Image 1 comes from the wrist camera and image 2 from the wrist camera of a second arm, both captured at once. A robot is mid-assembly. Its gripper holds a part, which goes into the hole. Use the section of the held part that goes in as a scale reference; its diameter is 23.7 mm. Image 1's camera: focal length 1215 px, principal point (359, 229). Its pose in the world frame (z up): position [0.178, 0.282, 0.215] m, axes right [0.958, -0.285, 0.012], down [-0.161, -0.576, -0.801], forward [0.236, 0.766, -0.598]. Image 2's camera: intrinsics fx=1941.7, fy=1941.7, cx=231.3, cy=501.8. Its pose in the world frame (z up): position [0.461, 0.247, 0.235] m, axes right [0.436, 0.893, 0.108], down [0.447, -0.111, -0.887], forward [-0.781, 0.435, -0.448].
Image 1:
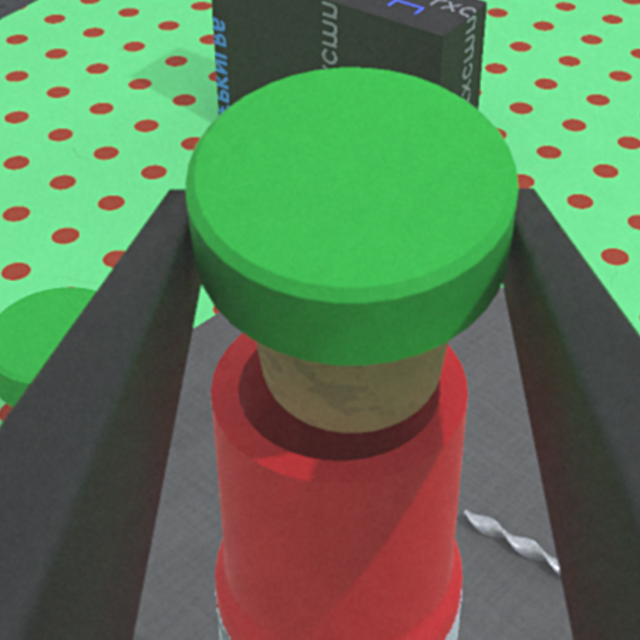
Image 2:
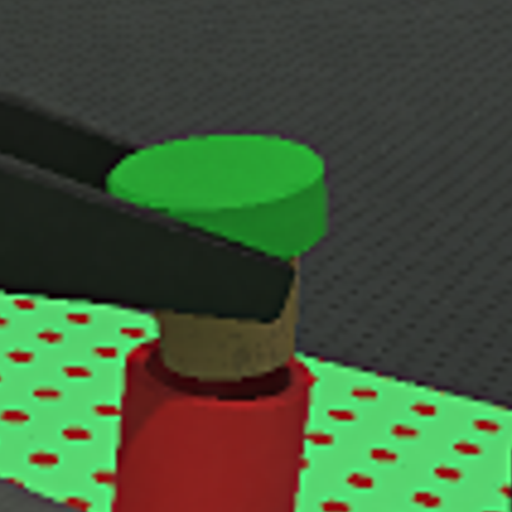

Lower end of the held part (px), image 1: (352, 356)
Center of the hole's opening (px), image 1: (339, 385)
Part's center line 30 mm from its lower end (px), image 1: (351, 172)
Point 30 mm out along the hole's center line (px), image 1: (340, 175)
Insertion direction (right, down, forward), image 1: [-0.01, 0.80, 0.60]
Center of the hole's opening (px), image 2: (219, 369)
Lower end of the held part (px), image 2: (228, 351)
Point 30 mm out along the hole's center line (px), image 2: (239, 190)
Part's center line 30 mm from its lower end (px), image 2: (215, 170)
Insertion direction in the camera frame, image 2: [-0.11, 0.89, 0.45]
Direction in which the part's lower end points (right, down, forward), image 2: [0.07, 0.88, 0.47]
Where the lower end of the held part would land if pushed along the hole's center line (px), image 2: (226, 373)
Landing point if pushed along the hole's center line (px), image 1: (352, 380)
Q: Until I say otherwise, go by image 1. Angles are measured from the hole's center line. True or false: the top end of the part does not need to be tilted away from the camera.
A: False
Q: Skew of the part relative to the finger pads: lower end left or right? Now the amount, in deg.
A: 0°
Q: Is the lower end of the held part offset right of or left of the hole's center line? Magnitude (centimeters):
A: Right, 0.15 cm
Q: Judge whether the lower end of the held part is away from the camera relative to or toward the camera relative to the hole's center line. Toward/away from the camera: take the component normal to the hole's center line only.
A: Away
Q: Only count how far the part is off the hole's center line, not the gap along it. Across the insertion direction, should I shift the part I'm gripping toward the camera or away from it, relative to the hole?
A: I should shift it toward the camera.
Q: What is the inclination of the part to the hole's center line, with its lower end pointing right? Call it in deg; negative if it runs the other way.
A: 1
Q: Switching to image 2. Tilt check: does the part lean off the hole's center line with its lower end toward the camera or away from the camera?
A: Away
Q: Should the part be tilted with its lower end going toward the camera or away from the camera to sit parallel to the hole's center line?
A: Toward
